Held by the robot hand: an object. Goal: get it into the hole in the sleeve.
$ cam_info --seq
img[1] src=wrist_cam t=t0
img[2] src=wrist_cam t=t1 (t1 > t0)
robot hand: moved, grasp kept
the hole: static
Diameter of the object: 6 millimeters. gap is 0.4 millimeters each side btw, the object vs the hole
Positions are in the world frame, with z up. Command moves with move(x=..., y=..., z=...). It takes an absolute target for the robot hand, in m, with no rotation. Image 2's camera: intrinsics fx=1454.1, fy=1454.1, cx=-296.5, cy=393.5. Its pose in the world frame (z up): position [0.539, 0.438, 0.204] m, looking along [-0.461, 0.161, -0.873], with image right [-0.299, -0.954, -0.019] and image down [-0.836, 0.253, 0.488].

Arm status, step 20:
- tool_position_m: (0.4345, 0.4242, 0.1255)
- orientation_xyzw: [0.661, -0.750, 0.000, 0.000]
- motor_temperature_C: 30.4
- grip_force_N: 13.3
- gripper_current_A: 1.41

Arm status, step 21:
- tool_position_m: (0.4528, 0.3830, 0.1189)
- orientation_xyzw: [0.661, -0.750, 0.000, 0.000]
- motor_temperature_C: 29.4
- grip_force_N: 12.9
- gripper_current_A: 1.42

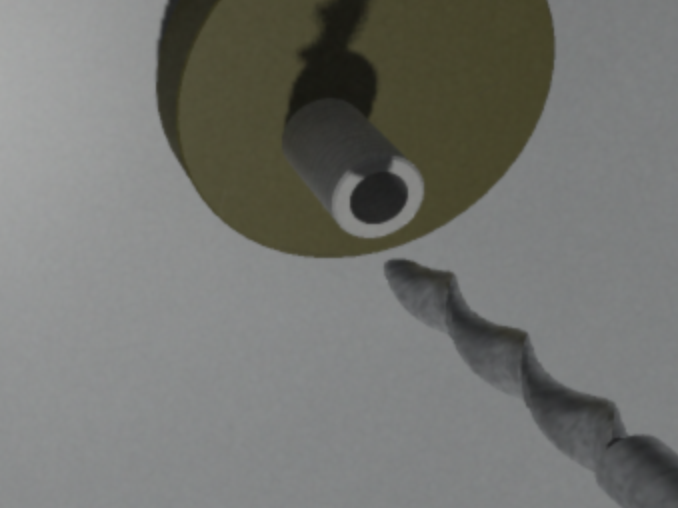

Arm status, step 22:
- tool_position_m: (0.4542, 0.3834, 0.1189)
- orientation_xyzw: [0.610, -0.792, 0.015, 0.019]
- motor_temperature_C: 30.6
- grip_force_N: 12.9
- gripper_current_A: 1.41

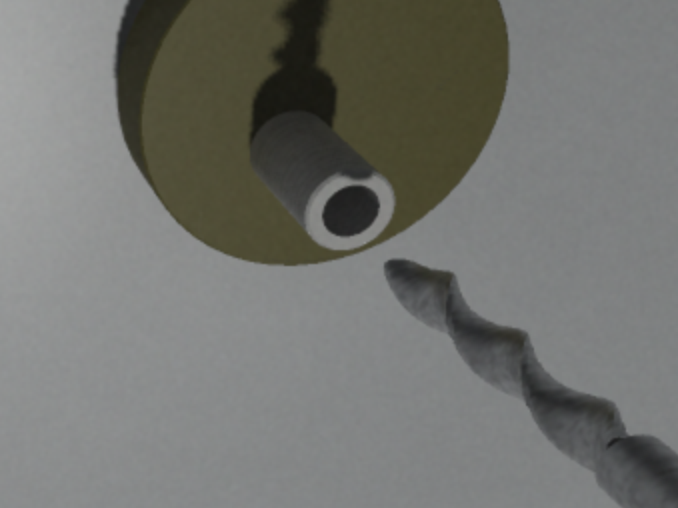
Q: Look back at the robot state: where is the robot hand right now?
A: (0.4542, 0.3834, 0.1189)
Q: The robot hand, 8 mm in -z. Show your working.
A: Now at (0.4542, 0.3834, 0.1189)
Move by (0.0000, 0.0000, -0.0080)
x: 0.4542 + 0.0000 = 0.4542
y: 0.3834 + 0.0000 = 0.3834
z: 0.1189 - 0.0080 = 0.1109
Answer: move(x=0.4542, y=0.3834, z=0.1109)
